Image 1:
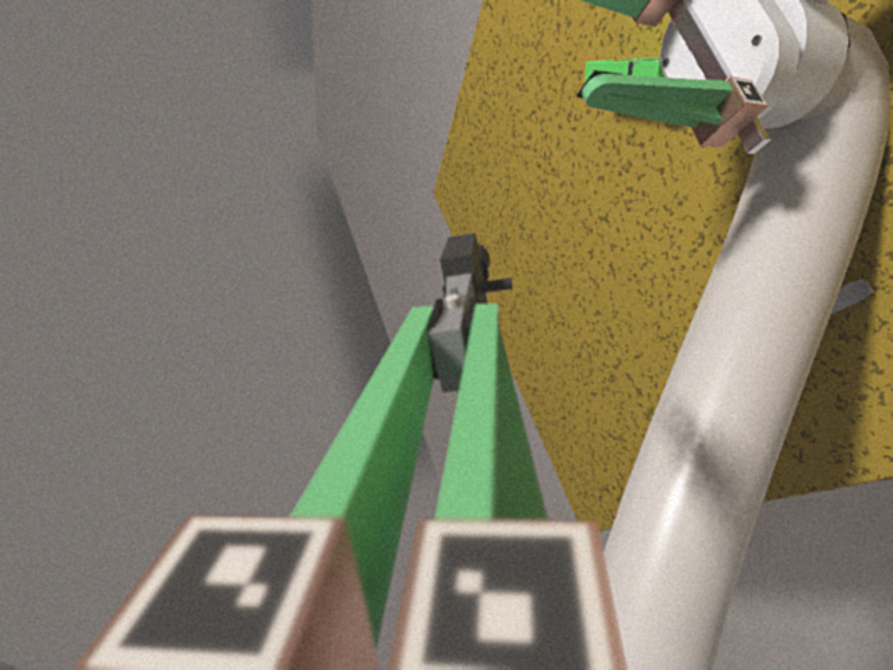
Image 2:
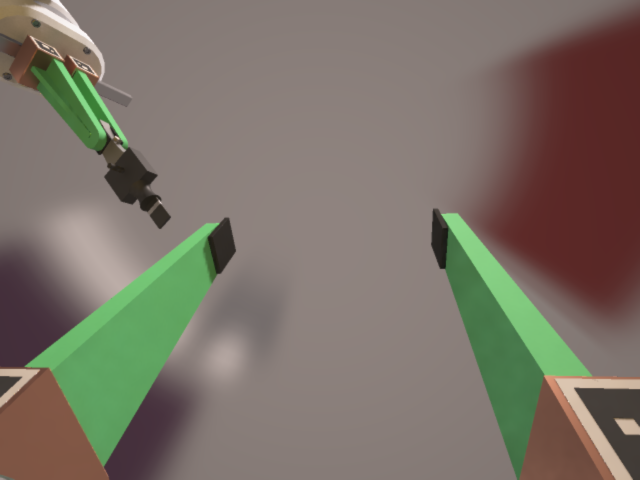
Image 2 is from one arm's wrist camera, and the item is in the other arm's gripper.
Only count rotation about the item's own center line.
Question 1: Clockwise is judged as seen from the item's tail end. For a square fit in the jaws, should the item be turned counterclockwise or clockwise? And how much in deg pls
clockwise, 6 degrees

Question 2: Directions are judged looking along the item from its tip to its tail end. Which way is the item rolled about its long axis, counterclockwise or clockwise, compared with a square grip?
clockwise
